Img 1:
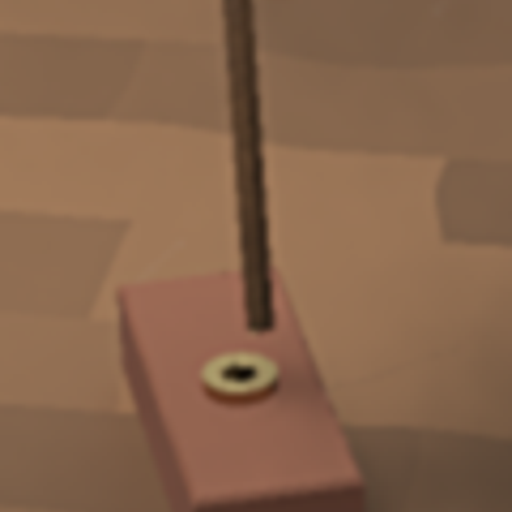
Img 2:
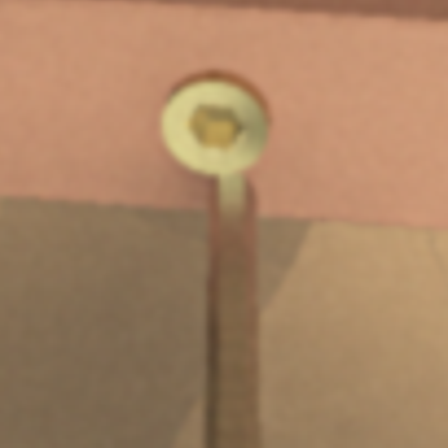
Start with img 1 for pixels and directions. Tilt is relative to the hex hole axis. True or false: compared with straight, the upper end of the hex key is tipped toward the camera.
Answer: False
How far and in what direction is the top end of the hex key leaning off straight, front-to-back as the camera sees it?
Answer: 8° away from the camera
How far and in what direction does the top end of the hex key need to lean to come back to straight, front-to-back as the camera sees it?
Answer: 8° toward the camera
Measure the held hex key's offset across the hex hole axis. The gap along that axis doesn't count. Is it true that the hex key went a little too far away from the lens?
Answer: Yes
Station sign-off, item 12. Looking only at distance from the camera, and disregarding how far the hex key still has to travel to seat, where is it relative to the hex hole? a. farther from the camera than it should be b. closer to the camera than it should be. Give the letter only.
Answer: a
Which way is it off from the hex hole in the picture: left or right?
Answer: Right
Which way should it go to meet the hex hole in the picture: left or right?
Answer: Left
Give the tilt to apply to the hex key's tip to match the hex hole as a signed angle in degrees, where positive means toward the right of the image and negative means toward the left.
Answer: -2°
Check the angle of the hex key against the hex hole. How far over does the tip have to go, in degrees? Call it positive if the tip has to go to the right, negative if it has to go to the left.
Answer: -2°
